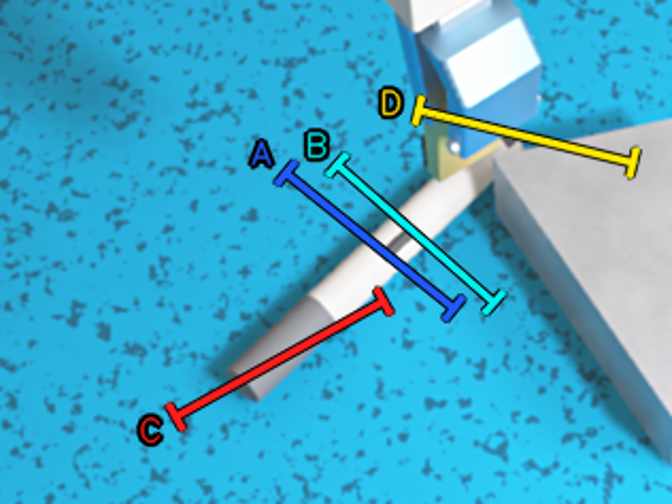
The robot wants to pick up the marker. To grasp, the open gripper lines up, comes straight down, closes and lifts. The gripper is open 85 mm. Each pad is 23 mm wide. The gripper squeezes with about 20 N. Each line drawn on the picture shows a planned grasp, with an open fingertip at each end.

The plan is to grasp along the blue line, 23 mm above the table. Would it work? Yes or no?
No
